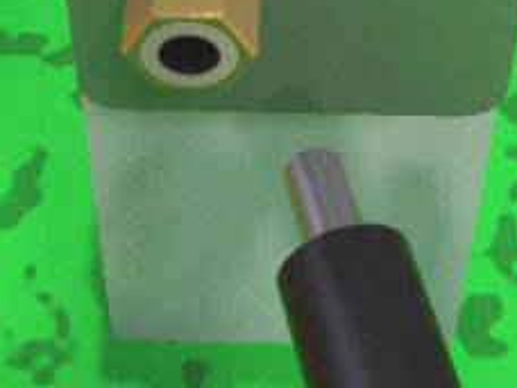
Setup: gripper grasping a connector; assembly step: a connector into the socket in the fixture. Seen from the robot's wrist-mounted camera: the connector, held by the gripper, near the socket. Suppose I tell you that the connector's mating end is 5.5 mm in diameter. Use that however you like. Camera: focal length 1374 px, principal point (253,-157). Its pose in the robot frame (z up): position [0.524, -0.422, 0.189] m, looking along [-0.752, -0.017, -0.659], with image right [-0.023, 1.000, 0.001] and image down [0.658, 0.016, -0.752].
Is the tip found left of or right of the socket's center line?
right
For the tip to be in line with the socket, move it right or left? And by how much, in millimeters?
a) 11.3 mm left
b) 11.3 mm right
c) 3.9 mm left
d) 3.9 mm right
a
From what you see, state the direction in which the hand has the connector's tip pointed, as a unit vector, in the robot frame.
[-0.97, -0.25, -0.02]
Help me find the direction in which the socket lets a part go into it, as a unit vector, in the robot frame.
[-1.00, 0.00, 0.00]
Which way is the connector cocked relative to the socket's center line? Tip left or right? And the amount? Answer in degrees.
14 degrees left
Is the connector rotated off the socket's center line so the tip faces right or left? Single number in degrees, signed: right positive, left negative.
-14
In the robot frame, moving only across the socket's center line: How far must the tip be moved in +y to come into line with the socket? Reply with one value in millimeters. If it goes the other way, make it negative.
-11.2
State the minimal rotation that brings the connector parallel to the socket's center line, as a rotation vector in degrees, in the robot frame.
[0, 1, -14]
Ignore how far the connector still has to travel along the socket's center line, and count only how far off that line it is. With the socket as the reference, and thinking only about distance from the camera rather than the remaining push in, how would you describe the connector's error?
Further from the camera than the target
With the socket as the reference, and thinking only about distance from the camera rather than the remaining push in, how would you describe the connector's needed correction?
Closer to the camera
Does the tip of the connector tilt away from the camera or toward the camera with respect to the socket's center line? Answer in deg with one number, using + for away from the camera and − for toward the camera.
1
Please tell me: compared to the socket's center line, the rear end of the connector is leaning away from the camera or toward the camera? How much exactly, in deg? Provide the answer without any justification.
1 degree toward
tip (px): (309,161)
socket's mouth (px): (189,55)
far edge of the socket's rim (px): (189,75)
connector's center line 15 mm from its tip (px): (357,308)
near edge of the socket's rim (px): (188,34)
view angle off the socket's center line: 50 degrees
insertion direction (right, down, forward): [0.02, -0.66, 0.75]
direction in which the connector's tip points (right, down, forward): [-0.23, -0.63, 0.74]
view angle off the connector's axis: 55 degrees
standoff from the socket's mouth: 8.8 mm
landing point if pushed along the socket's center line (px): (309,83)
